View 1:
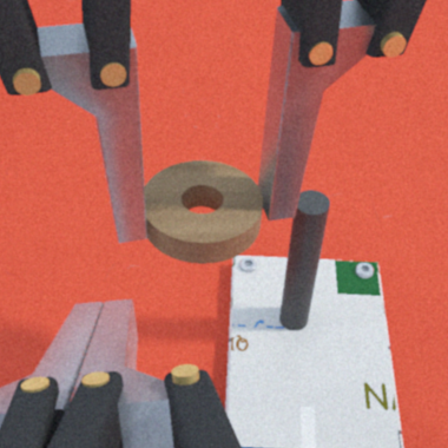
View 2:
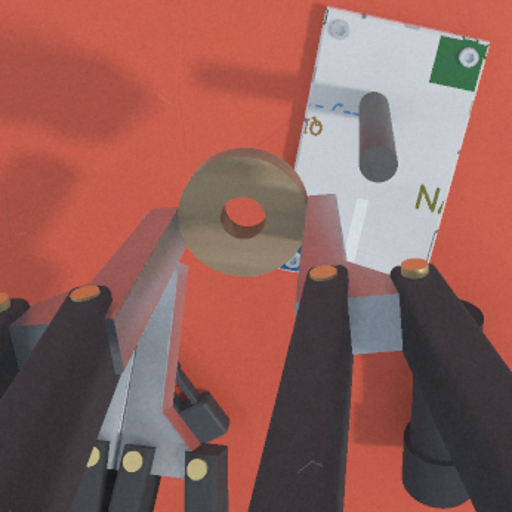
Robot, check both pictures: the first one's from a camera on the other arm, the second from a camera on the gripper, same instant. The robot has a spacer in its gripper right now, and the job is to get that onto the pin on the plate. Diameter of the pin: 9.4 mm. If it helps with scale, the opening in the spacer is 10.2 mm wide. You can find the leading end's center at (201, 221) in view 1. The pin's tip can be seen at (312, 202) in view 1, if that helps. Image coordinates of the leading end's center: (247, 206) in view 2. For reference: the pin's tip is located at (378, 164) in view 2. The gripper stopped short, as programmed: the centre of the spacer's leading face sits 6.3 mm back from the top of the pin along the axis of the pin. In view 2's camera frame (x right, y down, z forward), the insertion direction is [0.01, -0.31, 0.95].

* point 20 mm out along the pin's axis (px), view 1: (321, 144)
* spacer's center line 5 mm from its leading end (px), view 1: (202, 206)
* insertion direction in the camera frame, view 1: [0.00, 0.66, 0.75]
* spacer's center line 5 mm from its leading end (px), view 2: (244, 214)
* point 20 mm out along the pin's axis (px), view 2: (380, 196)
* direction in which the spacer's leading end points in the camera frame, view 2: [-0.02, -0.28, 0.96]
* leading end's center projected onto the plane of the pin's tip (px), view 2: (251, 196)
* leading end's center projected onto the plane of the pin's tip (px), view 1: (201, 238)
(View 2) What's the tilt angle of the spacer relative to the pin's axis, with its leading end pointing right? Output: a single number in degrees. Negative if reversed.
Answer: -1.5
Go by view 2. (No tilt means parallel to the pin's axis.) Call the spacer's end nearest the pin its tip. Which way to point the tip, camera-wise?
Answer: Toward the camera.
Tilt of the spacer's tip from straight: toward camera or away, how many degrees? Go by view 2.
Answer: Away, 2.4°
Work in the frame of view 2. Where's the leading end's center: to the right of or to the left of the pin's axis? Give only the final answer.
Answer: left
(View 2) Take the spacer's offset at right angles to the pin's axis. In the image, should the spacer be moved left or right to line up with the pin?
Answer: Right
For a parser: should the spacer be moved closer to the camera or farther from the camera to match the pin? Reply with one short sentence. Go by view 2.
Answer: It should be moved closer to the camera.
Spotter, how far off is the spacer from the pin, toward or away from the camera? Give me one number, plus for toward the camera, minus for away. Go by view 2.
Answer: -13.8 mm
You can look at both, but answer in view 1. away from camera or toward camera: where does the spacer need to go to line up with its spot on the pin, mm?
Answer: away from camera, 16.0 mm
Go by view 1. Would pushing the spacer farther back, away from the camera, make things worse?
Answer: No
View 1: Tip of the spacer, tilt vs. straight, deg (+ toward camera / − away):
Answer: 2.5°
